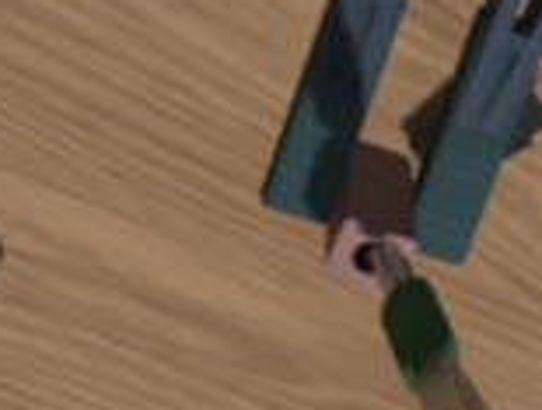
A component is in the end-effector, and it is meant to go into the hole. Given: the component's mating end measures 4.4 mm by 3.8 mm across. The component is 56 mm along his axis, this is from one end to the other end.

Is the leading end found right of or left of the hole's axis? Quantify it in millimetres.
1.7 mm right
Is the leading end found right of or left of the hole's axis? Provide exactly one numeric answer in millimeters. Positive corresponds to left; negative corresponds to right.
-1.7
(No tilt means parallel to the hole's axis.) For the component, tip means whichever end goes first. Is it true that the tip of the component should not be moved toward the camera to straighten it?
Yes
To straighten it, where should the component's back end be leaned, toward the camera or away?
It should be leaned toward the camera.
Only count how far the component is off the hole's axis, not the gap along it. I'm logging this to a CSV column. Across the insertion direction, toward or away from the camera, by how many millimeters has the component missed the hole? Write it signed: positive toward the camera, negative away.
2.4
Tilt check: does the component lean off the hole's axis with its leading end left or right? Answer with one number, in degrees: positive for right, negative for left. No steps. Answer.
-11
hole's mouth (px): (370, 257)
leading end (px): (384, 254)
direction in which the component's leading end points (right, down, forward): [-0.27, -0.39, 0.88]
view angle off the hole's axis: 28°
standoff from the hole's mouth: 3.7 mm
